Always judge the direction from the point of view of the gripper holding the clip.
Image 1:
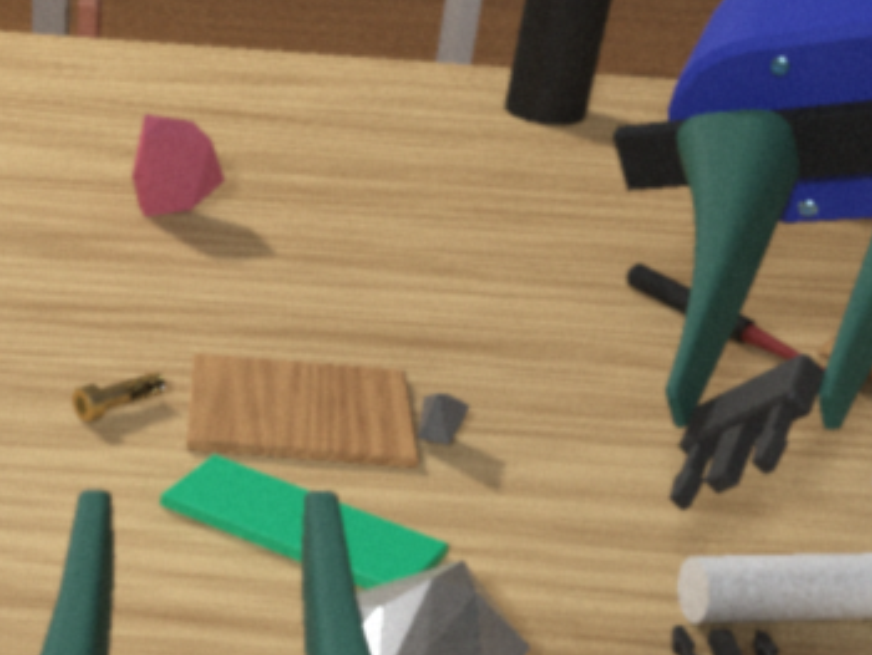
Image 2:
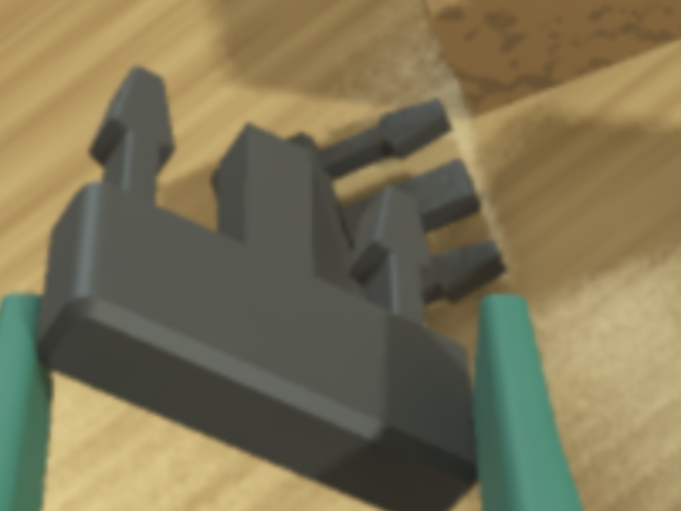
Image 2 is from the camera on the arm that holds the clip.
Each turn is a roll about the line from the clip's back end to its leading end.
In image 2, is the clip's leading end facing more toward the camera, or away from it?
away
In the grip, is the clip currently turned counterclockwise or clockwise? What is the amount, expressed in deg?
clockwise, 30.4°
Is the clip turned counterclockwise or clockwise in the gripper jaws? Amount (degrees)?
clockwise, 30.4°
